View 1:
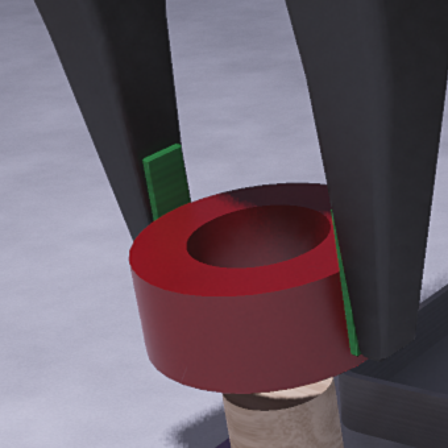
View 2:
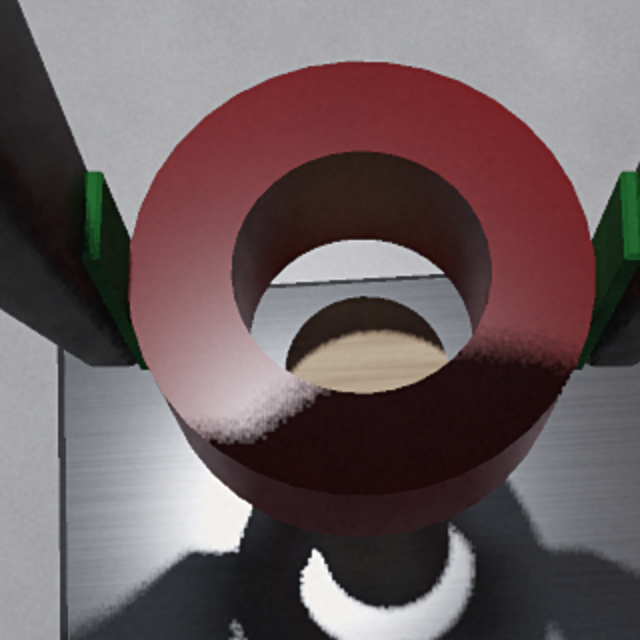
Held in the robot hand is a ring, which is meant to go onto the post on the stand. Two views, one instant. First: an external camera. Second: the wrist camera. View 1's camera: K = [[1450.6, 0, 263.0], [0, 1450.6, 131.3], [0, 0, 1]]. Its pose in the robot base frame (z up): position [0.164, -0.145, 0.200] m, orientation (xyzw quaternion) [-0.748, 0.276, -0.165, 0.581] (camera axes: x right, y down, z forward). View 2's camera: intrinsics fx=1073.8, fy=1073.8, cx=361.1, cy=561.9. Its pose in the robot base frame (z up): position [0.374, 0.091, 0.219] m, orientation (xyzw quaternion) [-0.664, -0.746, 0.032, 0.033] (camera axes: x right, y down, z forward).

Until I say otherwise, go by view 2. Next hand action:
It's lined up and straight, so push it straight on.
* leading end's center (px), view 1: [272, 326]
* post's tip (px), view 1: [277, 380]
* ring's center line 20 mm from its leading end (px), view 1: [259, 241]
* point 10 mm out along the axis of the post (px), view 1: [270, 339]
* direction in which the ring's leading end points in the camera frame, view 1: [0.14, 0.93, 0.34]
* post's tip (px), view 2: [366, 373]
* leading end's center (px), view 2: [361, 342]
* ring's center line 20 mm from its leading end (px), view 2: [361, 275]
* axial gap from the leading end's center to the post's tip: 13.0 mm
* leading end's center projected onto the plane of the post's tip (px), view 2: [361, 377]
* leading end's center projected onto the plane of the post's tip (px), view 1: [281, 380]
